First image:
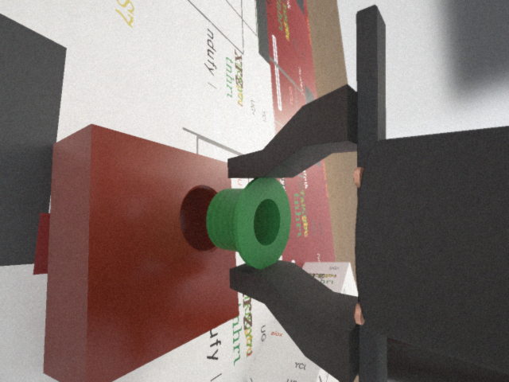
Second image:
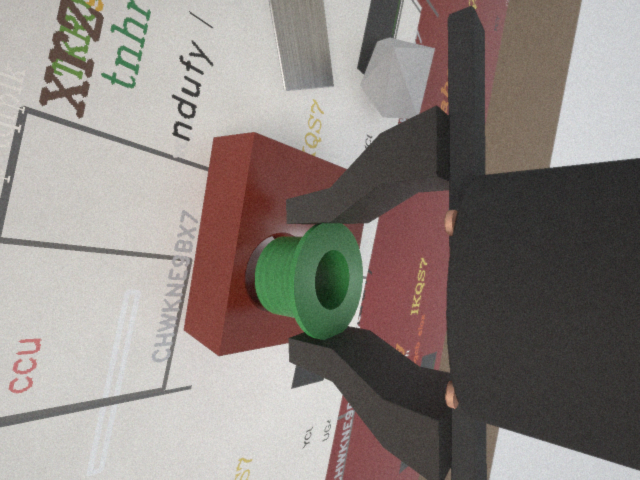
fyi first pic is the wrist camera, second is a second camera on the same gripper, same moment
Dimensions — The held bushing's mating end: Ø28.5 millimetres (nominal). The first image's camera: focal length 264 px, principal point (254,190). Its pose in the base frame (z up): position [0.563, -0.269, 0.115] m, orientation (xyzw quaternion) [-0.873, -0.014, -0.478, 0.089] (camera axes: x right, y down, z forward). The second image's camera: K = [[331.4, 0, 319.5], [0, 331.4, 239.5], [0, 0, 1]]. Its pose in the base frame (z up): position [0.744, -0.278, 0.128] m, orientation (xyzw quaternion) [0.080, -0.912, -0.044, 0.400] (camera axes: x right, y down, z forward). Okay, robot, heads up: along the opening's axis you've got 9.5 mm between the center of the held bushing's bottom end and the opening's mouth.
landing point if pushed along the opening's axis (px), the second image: (268,269)
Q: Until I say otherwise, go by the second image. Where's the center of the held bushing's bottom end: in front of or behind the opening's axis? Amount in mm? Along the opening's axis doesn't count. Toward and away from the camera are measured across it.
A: in front, 5 mm
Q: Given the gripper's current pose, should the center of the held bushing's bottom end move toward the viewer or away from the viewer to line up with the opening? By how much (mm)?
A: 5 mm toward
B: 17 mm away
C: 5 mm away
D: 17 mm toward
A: C
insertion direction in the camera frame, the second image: [-0.72, -0.14, 0.68]
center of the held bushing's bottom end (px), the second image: (284,275)
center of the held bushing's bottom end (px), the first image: (229,218)
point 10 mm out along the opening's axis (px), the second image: (295,277)
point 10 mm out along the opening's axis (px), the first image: (222,216)
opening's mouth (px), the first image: (206,218)
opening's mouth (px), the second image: (278,272)
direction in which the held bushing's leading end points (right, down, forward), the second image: [-0.79, 0.00, 0.61]
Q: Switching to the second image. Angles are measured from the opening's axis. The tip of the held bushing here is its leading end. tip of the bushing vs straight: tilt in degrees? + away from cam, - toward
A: -3°
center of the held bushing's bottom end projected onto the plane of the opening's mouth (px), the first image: (213,220)
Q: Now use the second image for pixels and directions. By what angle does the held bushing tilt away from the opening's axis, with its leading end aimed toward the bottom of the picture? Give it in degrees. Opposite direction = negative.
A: 9
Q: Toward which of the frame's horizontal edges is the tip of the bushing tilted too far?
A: Toward the bottom edge
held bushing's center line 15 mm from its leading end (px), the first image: (254,220)
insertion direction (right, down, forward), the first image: [-0.84, 0.14, 0.53]
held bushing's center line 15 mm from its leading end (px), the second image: (316,278)
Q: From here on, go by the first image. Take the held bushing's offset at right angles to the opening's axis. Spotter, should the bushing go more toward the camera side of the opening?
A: Yes
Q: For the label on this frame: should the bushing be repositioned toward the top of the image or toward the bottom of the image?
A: Top
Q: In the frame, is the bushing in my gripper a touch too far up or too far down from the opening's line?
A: down
